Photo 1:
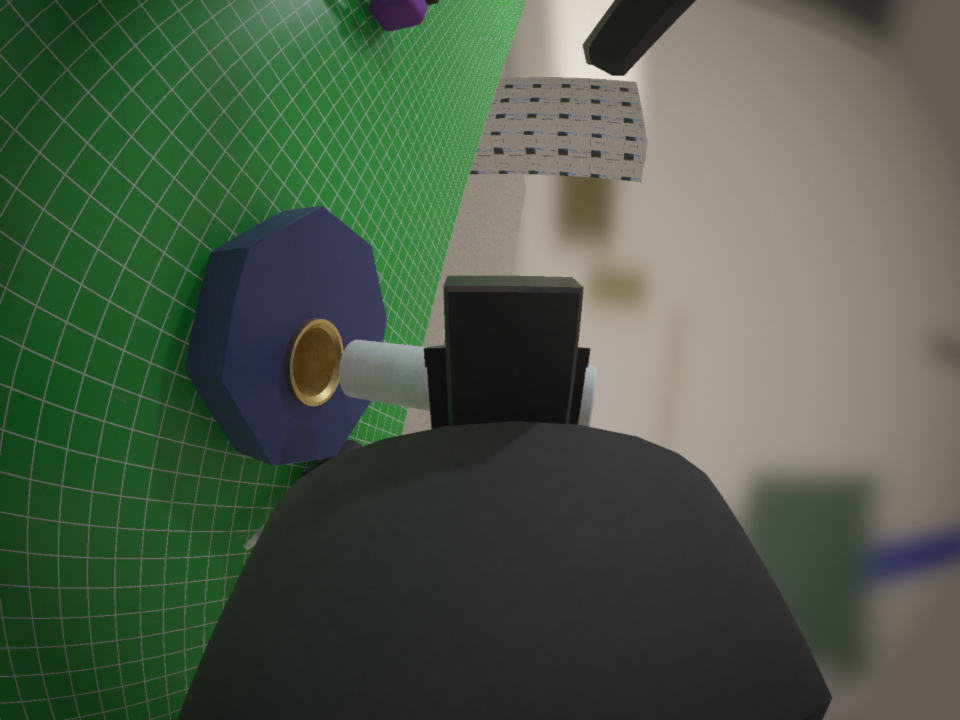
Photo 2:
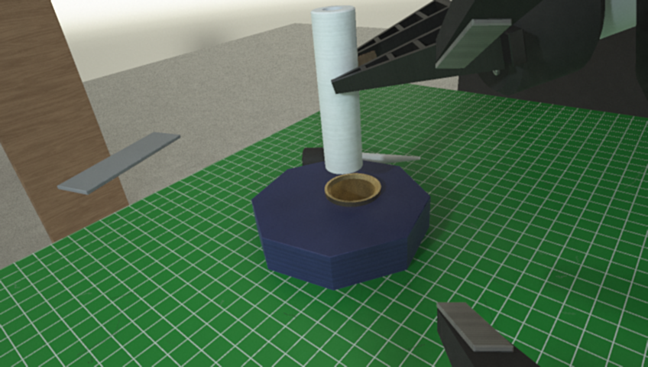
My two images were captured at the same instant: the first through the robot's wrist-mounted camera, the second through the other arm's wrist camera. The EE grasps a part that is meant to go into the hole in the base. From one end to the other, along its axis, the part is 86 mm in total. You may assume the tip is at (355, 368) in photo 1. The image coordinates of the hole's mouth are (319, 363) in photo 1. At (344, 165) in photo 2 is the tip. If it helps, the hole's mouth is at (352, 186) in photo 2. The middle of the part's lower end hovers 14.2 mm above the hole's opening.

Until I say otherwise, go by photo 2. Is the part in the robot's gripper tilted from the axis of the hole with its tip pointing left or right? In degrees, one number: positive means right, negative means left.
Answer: 0

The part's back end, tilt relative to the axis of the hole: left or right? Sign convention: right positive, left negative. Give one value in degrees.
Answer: 0

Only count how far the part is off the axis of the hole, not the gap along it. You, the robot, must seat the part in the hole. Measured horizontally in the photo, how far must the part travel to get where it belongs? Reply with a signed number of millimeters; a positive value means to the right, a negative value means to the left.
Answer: +4.2 mm

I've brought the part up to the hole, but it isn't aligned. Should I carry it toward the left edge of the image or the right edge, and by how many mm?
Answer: The right edge, 4.2 mm

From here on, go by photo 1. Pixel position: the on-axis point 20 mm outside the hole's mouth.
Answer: (361, 369)

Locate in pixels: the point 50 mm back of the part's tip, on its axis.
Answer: (482, 386)

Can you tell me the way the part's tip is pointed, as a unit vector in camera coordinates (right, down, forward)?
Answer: [-0.96, -0.11, 0.24]

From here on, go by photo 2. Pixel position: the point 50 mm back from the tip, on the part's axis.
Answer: (338, 81)

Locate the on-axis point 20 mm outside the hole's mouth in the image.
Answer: (350, 157)

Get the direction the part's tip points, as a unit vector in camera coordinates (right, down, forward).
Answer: [0.09, 0.86, 0.50]

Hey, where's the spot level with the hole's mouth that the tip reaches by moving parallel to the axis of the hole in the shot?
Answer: (345, 185)

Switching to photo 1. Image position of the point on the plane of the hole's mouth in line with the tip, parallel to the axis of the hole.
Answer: (326, 364)

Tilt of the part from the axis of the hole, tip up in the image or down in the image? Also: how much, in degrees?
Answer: 0°
